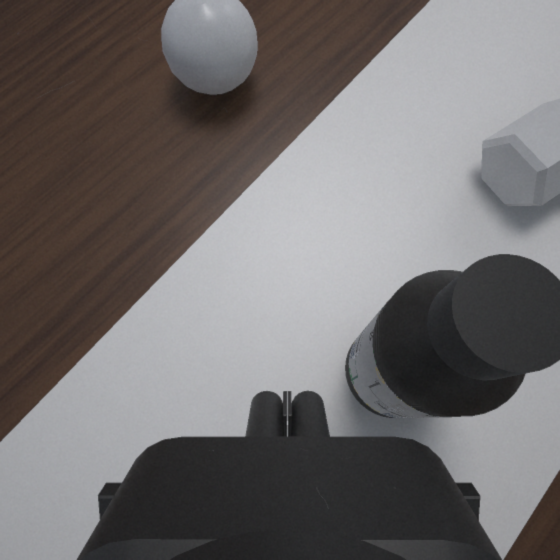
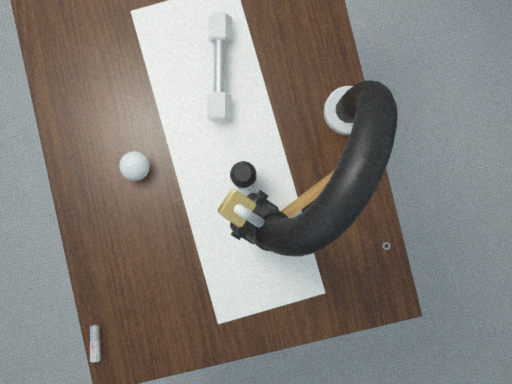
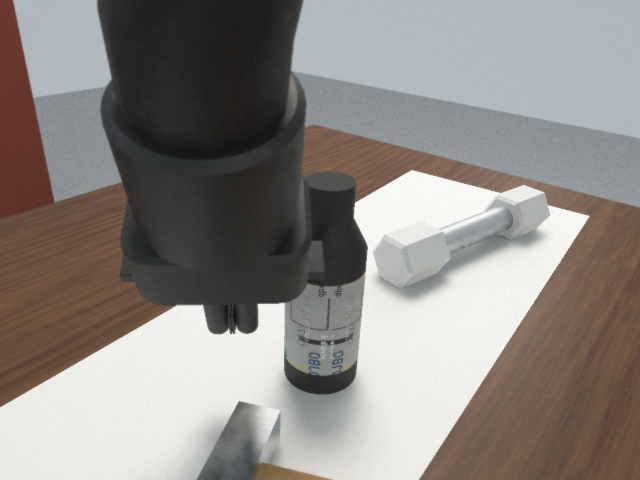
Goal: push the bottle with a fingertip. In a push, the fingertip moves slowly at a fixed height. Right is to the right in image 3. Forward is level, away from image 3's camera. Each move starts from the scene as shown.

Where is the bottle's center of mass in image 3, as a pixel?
[324, 295]

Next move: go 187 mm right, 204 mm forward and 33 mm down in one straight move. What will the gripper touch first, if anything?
The bottle

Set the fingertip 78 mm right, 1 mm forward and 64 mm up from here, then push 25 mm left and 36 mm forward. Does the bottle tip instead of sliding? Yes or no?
Yes

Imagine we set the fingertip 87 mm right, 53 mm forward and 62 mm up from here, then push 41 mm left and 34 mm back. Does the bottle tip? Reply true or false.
true

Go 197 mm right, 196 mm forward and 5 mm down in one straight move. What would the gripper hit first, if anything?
The bottle

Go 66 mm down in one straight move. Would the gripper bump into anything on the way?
Yes

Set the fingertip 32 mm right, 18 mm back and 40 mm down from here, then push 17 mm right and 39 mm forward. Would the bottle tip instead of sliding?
No
